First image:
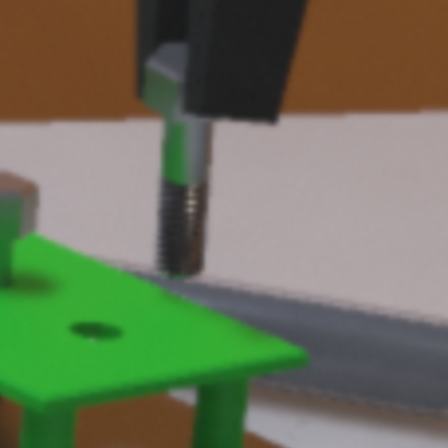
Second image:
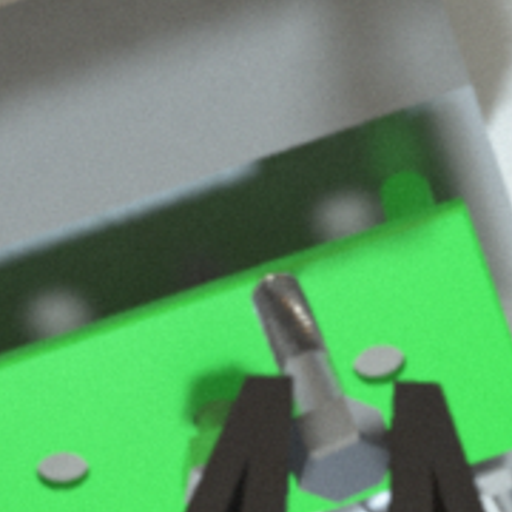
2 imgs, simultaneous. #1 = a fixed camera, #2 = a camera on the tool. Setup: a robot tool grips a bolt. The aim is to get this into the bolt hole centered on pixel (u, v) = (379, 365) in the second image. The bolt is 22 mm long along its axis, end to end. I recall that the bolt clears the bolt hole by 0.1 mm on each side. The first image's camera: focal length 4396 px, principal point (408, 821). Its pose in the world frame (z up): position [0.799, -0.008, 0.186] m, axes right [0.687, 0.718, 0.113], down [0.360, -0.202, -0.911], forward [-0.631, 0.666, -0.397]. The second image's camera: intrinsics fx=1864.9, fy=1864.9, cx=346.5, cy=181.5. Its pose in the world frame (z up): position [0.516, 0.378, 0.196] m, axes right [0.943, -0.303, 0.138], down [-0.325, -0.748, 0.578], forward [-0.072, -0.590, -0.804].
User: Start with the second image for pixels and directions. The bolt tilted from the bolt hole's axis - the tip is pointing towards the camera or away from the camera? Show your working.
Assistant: If it were straight, the bolt would be seen about 39° from end-on
It's seen about 47° from end-on
Its back end leans 47 - 39 = 8° away from the camera, so its tip points towards the camera
Answer: Towards
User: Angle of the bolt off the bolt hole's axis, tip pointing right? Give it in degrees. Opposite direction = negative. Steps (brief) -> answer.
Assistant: Tip at (275, 291)
20 mm back along its center line: (340, 451)
If it were straight, that would be at (300, 440)
The difference has a component of 36.4 px right
At about 11.88 px/mm, that's 36.4 / 11.88 = 3.1 mm
Its back end leans asin(3.1 / 20) = 9° that way, so its tip points left
Answer: -9
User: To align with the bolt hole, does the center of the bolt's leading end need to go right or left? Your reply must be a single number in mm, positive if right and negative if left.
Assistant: 8.3
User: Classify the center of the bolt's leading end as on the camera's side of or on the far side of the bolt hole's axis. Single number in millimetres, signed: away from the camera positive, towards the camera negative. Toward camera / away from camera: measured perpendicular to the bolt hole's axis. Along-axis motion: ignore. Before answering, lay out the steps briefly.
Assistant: The second image: tip at (275, 291), bolt hole at (379, 365)
The first image: tip at (178, 268), bolt hole at (96, 330)
Let g be the gap along the axis, d the offset away from the second image's camera, and s the offset to the right in the second image
s ≈ -8.3 mm
In the second image it looks -8.8 mm out along the axis: 0.67 g + 0.74 d + 0.02 s = -8.8
In the first image it looks 6.8 mm out along the axis: 0.95 g - 0.16 d - 0.26 s = 6.8
Solving: g = 2.5 mm, d = -14.0 mm
Answer: -14.0
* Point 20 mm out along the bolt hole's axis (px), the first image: (115, 124)
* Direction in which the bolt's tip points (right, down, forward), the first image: [-0.09, 0.81, 0.57]
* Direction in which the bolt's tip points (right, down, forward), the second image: [-0.30, -0.64, 0.71]
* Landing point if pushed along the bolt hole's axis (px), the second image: (272, 274)
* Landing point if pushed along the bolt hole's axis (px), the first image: (176, 293)
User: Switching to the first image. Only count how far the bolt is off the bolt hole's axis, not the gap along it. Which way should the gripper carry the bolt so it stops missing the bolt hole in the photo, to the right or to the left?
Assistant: It should carry it to the left.
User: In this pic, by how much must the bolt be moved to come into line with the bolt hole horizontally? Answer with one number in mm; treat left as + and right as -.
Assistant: +7.3 mm
